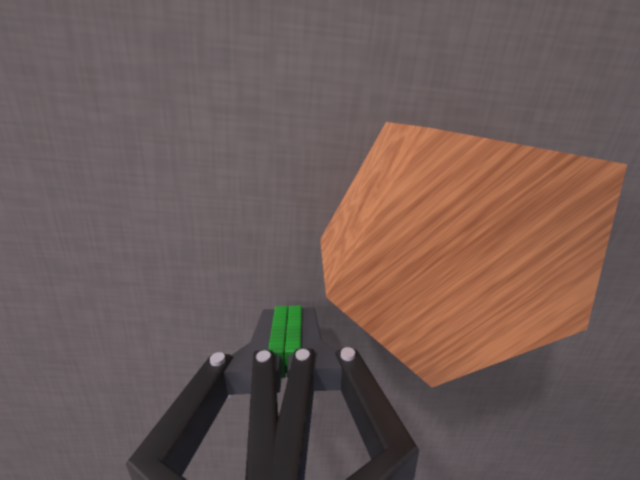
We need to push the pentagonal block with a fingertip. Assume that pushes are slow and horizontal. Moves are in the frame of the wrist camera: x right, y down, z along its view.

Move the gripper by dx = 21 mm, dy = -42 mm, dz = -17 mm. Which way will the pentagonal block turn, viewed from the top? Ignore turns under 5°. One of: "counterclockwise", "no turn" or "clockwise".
clockwise

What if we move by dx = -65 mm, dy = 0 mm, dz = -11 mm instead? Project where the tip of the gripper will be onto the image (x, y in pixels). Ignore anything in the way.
(122, 325)

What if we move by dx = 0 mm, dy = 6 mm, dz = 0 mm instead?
(289, 331)

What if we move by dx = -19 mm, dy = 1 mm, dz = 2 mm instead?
(246, 318)
